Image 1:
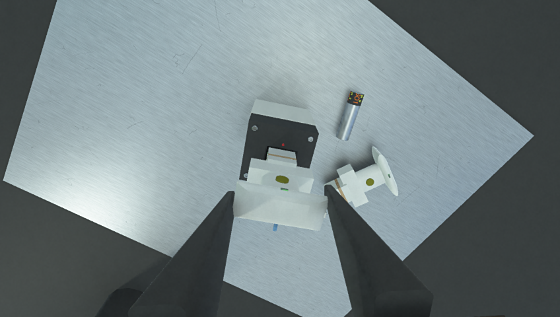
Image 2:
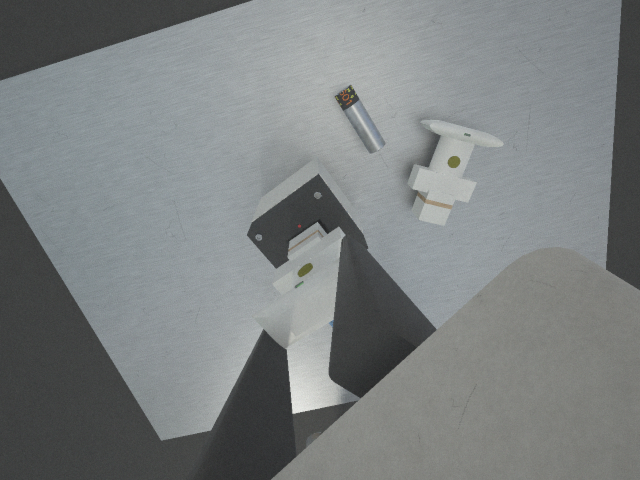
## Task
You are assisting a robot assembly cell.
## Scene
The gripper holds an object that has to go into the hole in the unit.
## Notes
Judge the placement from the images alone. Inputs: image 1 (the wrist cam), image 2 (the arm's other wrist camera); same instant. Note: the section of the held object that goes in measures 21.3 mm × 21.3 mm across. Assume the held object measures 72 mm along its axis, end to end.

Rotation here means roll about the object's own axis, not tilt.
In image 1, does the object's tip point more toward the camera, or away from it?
Away
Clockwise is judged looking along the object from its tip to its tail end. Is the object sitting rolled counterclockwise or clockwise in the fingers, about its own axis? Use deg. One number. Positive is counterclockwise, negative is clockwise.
15
